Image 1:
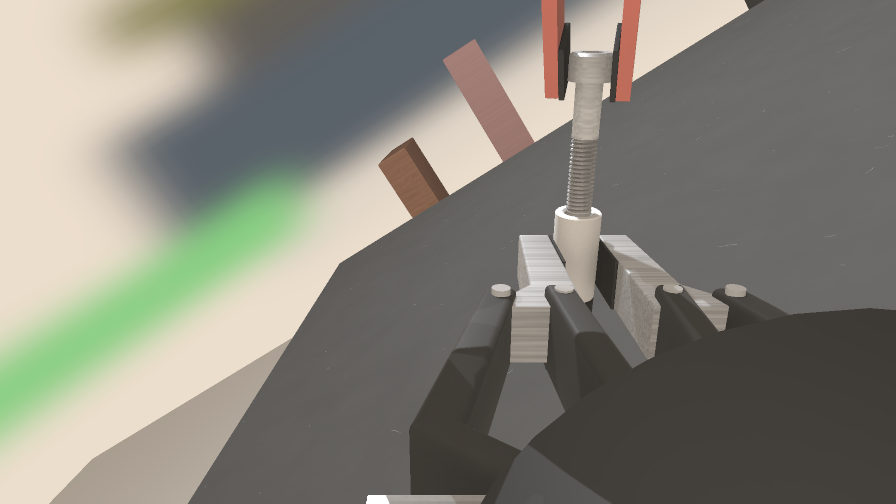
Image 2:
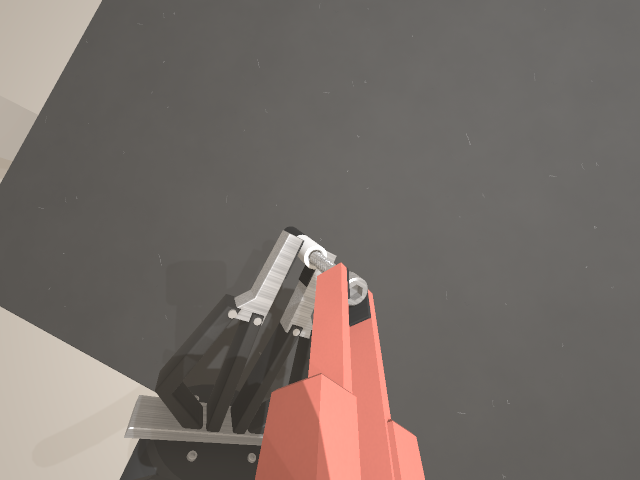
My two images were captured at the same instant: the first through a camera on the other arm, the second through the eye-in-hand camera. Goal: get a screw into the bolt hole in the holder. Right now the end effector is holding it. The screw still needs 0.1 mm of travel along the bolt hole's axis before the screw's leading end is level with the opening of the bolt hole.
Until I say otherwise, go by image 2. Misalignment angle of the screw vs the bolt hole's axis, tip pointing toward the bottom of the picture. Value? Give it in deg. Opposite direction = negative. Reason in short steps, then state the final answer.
Tip at x=316, y=257
30 mm back along its center line: x=338, y=277
If it were straight, that would be at x=338, y=277
The difference has a component of 0.0 px toward the bottom of the picture
At about 1.99 px/mm, that's 0.0 / 1.99 = 0.0 mm
Its rear end leans asin(0.0 / 30) = 0° that way
Answer: 0

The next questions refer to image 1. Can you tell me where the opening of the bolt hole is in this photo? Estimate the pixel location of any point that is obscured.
x=578, y=211

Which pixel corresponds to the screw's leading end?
x=578, y=211

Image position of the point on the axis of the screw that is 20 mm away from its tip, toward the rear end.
x=584, y=147

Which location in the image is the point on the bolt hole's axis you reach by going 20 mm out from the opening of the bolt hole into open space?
x=583, y=147

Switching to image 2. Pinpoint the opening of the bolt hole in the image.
x=316, y=257

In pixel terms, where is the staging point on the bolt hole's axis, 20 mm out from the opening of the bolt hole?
x=329, y=269

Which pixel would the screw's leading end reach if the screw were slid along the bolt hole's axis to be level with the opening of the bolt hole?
x=316, y=257

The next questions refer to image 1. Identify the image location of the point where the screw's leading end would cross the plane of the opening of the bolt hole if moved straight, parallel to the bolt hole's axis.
x=578, y=211

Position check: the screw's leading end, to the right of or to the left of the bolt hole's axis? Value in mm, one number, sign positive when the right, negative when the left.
0.0
